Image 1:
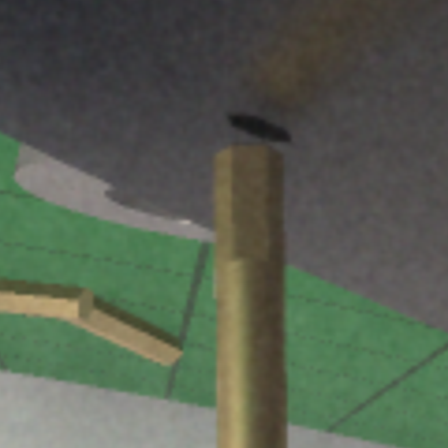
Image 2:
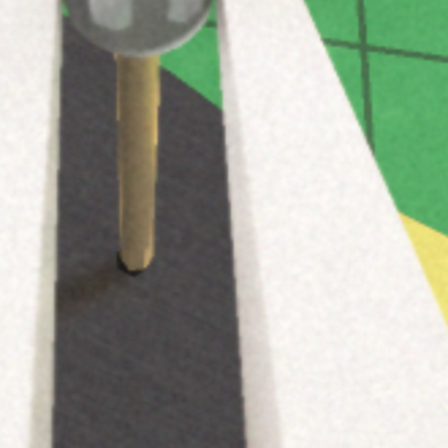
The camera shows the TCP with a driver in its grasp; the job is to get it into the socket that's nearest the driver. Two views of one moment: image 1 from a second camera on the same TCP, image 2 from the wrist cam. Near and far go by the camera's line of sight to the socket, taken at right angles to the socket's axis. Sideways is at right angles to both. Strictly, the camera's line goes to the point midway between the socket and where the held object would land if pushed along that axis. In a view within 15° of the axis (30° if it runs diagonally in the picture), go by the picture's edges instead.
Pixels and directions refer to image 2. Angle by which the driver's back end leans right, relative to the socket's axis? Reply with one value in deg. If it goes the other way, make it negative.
-14

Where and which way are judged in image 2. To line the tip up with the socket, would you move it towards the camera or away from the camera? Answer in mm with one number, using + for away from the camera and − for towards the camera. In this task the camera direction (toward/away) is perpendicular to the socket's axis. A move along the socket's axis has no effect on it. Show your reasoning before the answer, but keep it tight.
Image 2: tip at [136, 257], socket at [131, 260]
Image 1: tip at [248, 151], socket at [259, 128]
Let g be the gap along the axis, d the offset away from image 2's camera, and s the offset to the right in image 2
s ≈ 0.2 mm
In image 2 it looks 1.0 mm out along the axis: 0.5 g + 0.87 d = 1.0
In image 1 it looks 2.1 mm out along the axis: 0.96 g + 0.23 d - 0.16 s = 2.1
Solving: g = 2.3 mm, d = -0.1 mm
=> 0.1

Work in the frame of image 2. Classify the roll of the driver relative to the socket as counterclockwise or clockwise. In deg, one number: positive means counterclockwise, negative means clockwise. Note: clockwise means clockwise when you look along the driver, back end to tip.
21

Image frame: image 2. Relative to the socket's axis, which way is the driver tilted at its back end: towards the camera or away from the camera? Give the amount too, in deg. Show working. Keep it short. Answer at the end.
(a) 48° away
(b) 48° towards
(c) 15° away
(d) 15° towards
Tip at [136, 257]
50 mm back along its center line: [137, 130]
If it were straight, that would be at [261, 126]
The difference has a component of 75.4 px towards the camera
At about 5.88 px/mm, that's 75.4 / 5.88 = 12.8 mm
Its back end leans asin(12.8 / 50) = 15° that way, so its tip points away from the camera
=> d
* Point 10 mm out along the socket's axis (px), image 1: [215, 238]
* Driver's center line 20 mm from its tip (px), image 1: [251, 389]
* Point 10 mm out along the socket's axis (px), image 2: [152, 238]
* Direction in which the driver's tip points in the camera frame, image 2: [0.00, 0.56, 0.83]
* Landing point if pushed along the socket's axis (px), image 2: [131, 262]
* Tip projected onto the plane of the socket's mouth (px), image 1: [258, 126]

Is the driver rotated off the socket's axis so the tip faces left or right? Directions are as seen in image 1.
Left

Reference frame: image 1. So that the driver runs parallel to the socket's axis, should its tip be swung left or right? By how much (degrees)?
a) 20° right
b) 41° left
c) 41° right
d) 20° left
a

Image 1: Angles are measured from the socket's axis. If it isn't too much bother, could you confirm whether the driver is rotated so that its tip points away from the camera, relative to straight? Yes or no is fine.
Yes

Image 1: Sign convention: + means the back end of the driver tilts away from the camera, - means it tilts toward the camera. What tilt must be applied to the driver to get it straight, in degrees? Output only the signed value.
+4
